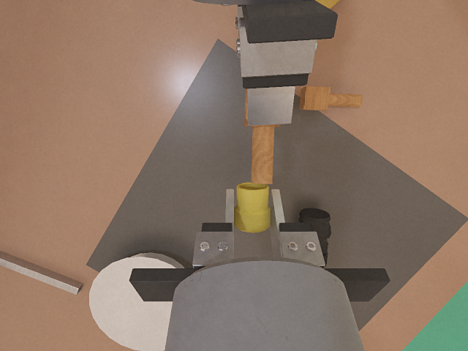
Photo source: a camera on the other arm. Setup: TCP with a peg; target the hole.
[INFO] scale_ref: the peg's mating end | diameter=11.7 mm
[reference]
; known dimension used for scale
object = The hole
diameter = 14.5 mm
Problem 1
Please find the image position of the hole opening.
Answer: x=252, y=185
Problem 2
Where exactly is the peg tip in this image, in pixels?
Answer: x=261, y=183
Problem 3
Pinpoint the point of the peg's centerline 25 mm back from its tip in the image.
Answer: x=263, y=137
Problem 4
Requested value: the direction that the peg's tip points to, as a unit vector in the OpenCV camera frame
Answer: [-0.03, 1.00, 0.03]
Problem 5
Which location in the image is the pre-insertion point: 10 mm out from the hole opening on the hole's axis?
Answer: x=252, y=168
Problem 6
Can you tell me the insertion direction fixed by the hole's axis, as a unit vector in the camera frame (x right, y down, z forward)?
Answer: [0.00, 0.98, 0.21]
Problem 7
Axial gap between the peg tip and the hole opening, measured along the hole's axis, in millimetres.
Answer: 2 mm
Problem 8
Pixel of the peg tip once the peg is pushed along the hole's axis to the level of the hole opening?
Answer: x=261, y=187
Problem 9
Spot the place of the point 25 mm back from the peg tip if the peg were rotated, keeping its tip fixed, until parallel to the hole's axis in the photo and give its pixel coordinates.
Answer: x=262, y=137
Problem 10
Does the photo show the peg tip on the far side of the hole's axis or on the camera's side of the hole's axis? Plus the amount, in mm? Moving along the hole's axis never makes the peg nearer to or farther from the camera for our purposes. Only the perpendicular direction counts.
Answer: Hard to tell from this view: probably between 6 mm to the camera's side and 4 mm to the far side. A closer look or another angle would help.
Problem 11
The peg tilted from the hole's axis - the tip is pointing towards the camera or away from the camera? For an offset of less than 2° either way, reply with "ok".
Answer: towards
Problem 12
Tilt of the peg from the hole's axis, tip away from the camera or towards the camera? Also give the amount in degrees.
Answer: towards, 11°
